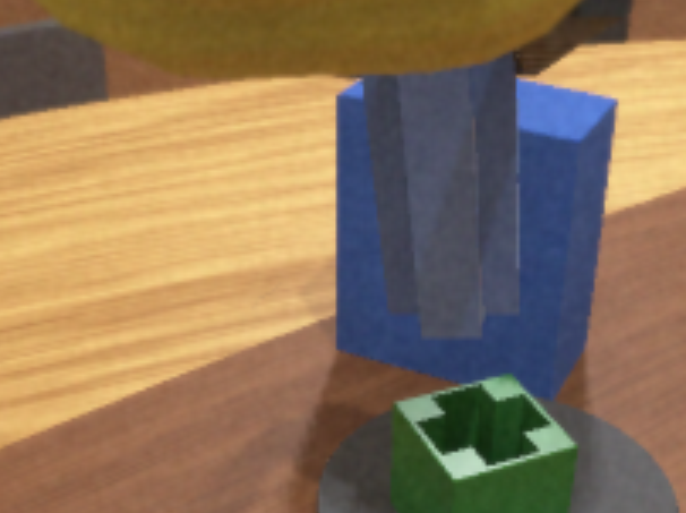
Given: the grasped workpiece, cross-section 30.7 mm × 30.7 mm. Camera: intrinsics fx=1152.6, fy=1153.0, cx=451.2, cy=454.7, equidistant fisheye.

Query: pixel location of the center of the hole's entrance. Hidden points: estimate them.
(484, 423)
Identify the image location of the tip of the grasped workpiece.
(455, 295)
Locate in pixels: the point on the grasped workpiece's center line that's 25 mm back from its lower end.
(449, 210)
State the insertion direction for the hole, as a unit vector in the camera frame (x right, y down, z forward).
[-0.05, 0.79, 0.62]
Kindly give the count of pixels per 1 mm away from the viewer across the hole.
2.3
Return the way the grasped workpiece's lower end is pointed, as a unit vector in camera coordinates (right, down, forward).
[0.05, 0.67, 0.74]
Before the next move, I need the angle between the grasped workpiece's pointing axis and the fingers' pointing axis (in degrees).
52 degrees
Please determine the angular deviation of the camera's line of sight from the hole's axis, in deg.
54 degrees
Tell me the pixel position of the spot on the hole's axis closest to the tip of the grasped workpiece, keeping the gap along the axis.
(494, 298)
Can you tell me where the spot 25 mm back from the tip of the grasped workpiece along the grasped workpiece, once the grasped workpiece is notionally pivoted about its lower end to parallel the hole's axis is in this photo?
(461, 201)
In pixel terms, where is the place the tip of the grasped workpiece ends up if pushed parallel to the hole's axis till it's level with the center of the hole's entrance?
(447, 420)
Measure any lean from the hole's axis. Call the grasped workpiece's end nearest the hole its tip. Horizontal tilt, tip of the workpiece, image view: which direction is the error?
Right
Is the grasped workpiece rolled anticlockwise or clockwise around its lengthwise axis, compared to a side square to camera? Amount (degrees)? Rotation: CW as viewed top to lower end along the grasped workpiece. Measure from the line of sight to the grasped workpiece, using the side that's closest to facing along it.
Clockwise, 5 degrees
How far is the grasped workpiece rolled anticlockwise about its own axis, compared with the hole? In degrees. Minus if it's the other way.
-30
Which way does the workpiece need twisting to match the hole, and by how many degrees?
Counterclockwise, 30°
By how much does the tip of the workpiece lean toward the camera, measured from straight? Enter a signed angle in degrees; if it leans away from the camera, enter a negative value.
-10°
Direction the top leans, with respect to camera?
Toward the camera.
